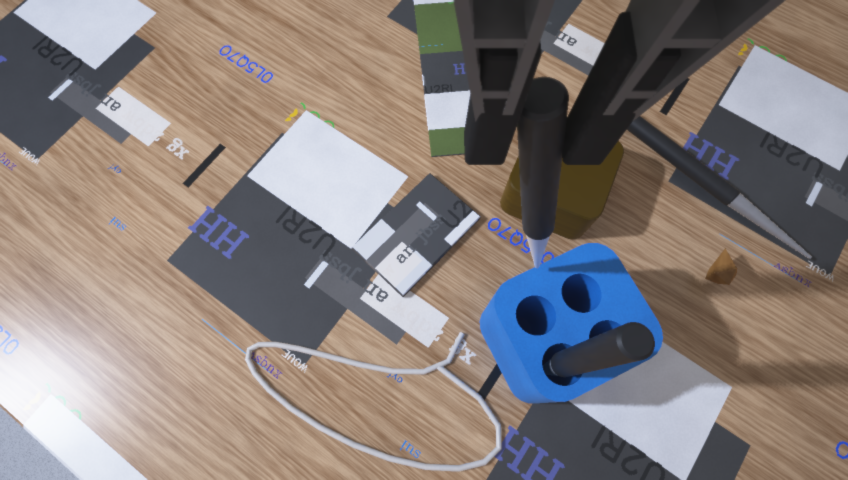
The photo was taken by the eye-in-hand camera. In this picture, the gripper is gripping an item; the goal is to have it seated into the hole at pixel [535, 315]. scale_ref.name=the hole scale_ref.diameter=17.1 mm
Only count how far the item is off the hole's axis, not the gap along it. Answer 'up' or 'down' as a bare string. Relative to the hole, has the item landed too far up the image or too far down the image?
up

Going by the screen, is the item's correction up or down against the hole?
The correction is down on the screen.

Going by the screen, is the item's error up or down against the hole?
The error is up on the screen.

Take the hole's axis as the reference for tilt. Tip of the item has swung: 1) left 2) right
2

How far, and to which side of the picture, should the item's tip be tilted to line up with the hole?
11.8° to the left

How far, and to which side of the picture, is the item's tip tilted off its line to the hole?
11.8° to the right
